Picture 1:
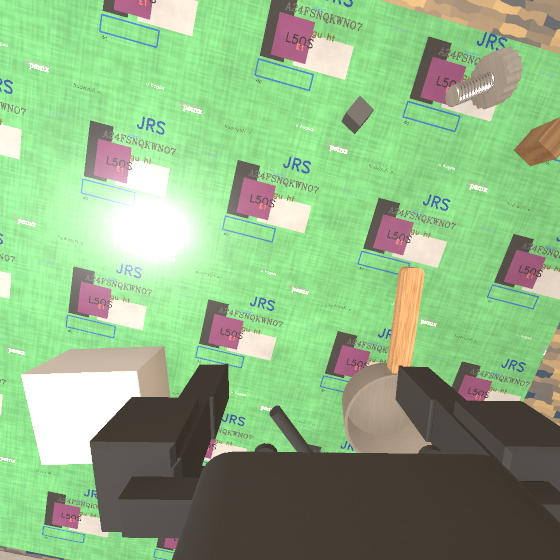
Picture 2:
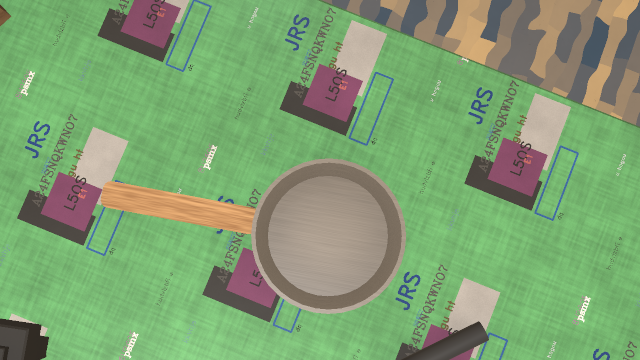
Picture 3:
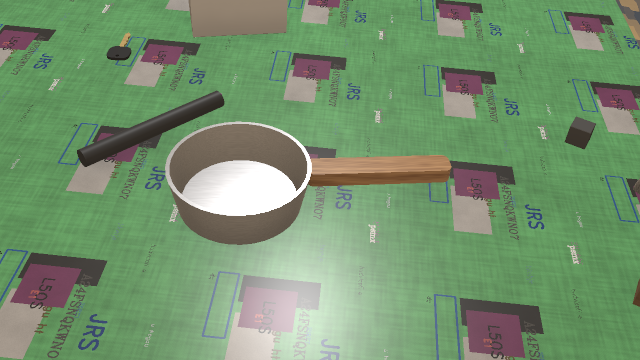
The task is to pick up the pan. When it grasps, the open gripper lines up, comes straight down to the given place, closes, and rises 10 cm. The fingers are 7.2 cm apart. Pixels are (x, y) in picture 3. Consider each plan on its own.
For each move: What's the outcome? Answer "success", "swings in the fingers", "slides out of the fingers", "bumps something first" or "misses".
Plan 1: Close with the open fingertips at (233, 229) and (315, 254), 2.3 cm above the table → bumps something first
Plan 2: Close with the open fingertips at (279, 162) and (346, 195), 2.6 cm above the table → swings in the fingers
